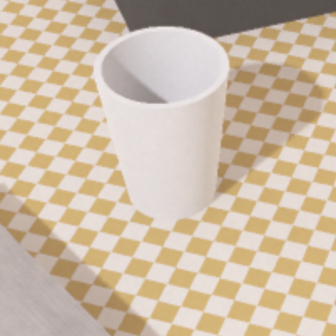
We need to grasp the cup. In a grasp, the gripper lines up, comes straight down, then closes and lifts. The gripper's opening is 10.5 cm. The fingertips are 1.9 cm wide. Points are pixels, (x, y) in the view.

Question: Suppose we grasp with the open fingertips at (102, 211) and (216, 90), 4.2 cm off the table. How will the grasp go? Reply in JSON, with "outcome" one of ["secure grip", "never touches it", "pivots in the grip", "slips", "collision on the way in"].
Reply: {"outcome": "secure grip"}
